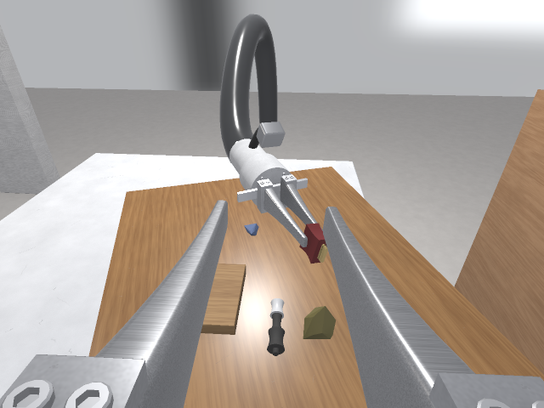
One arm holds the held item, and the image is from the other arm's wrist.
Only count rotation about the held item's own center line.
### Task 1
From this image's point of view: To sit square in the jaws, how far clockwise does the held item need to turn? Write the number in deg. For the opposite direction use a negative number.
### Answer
-11
